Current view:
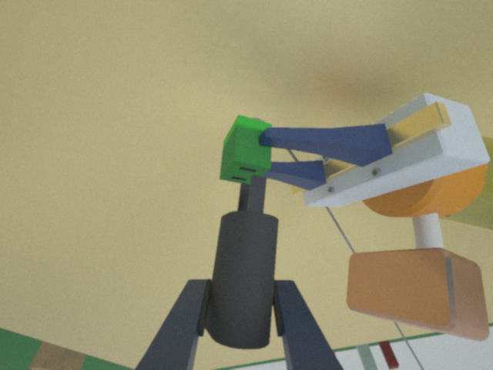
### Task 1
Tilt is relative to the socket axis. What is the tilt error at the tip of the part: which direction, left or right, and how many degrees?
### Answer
Right, 3°
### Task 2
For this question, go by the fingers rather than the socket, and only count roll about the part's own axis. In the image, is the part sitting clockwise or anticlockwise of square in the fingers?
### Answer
clockwise
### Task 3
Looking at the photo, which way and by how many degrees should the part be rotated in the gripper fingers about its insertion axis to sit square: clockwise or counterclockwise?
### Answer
counterclockwise, 20°
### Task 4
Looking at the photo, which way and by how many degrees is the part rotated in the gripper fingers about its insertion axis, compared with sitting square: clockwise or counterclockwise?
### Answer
clockwise, 20°
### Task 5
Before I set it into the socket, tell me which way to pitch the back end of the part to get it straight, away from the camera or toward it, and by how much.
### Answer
Toward the camera by 2°
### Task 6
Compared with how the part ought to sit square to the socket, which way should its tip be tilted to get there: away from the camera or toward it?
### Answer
Away from the camera
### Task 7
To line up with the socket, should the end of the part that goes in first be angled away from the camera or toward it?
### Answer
away
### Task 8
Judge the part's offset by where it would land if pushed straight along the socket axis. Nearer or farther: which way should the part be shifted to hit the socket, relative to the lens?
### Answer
Farther
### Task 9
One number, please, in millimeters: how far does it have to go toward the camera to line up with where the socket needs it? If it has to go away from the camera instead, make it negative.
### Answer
-10 mm
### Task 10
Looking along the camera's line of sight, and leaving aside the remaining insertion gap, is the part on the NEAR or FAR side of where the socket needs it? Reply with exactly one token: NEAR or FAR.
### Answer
NEAR
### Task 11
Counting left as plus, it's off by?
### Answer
-5 mm
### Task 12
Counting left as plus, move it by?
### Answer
5 mm
